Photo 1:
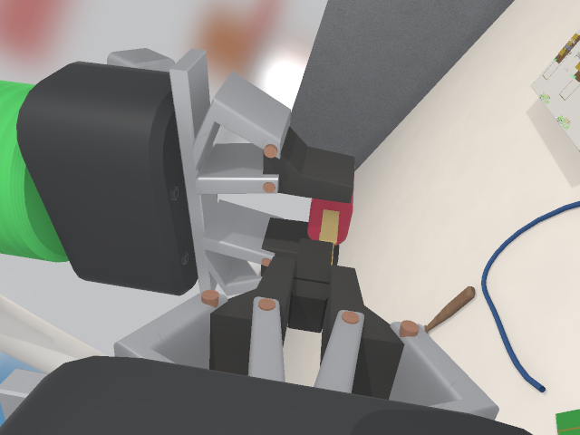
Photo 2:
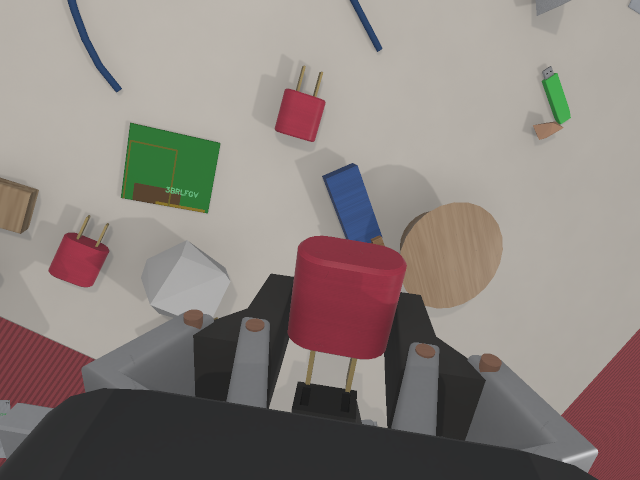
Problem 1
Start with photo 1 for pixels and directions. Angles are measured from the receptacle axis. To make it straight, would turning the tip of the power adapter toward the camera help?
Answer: Yes

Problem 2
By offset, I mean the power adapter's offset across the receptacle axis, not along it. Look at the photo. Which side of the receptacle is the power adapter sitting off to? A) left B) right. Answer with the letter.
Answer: B

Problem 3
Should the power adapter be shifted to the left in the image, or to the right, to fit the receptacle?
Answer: It should be shifted to the left.

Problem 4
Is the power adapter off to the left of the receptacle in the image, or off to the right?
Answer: It's off to the right.
